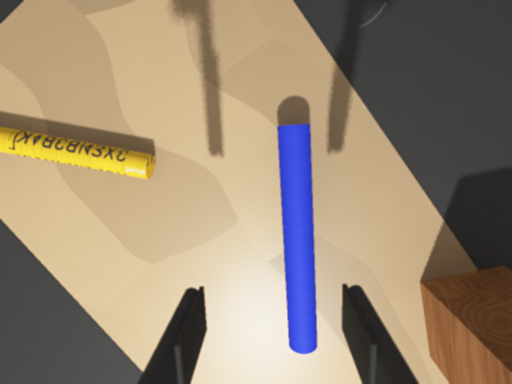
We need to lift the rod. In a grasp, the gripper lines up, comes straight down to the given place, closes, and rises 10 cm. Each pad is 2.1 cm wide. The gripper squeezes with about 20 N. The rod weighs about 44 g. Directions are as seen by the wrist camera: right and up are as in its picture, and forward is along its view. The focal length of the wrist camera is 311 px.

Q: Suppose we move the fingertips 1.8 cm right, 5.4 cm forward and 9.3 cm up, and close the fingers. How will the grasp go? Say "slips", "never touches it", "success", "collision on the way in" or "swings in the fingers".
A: success

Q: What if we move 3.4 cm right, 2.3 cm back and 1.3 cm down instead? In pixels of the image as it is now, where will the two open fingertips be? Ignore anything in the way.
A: [288, 366] and [453, 366]

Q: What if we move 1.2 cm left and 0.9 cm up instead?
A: [177, 287] and [312, 285]
